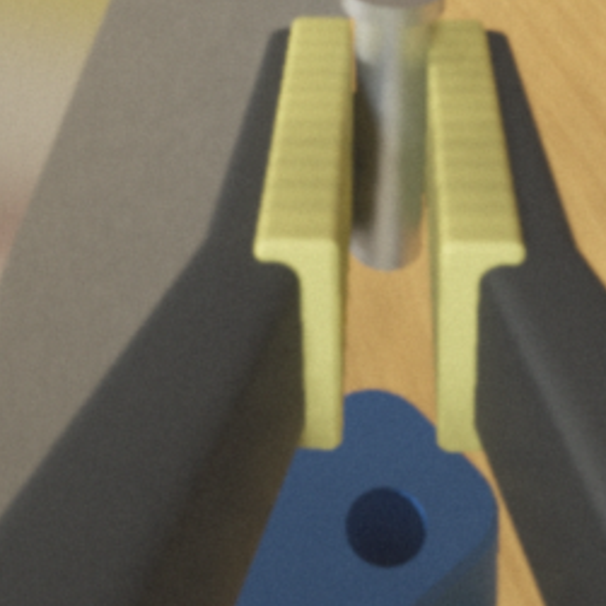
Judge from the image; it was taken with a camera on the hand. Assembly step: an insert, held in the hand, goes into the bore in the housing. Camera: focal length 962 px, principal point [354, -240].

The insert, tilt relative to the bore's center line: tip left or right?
left

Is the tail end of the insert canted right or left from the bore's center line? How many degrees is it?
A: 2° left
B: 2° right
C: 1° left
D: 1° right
B

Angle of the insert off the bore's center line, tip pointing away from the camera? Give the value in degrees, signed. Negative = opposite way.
0

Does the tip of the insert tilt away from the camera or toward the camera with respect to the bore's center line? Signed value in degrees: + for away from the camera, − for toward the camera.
0

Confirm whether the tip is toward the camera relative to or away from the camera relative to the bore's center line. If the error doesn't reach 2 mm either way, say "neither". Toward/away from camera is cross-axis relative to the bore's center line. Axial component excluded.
away
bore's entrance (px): [386, 525]
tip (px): [385, 245]
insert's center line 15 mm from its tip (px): [389, 117]
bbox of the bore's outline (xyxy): [344, 486, 427, 568]
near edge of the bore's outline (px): [386, 568]
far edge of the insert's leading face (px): [385, 220]
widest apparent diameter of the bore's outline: 83 px
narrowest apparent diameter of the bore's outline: 80 px
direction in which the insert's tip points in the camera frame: [-0.02, 0.98, 0.20]

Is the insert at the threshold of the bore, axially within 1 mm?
no
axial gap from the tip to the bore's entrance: 28.0 mm
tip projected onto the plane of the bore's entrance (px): [387, 461]
